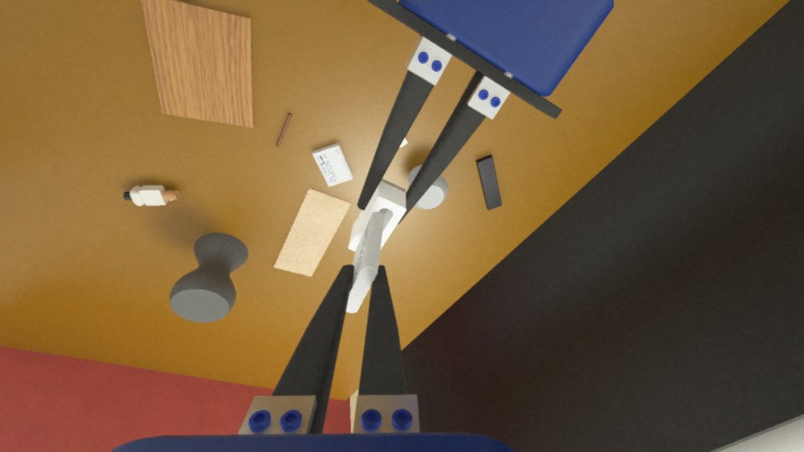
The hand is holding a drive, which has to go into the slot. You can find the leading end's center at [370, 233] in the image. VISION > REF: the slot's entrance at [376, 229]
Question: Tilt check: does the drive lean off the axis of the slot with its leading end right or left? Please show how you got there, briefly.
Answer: Leading end at [370, 233]
30 mm back along its center line: [364, 265]
If it were straight, that would be at [366, 266]
The difference has a component of 2.1 px left
At about 1.82 px/mm, that's 2.1 / 1.82 = 1.2 mm
Its back end leans asin(1.2 / 30) = 2° that way, so its leading end points right
Answer: Right
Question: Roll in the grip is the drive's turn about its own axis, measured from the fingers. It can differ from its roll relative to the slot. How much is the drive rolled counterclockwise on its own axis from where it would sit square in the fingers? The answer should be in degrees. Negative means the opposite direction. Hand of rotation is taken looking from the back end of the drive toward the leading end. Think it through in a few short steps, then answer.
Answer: Across its leading end, its midline runs from [363, 231] to [376, 235]
Square in the fingers, that would run from [363, 233] to [376, 233]
So it's rolled about 22° clockwise
Answer: -22
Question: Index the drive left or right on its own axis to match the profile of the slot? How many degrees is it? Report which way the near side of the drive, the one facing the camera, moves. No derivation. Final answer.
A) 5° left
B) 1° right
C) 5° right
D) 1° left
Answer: C
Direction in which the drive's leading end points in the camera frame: [0.03, -0.56, 0.83]
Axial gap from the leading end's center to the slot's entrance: 6.7 mm
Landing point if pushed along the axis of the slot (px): [370, 227]
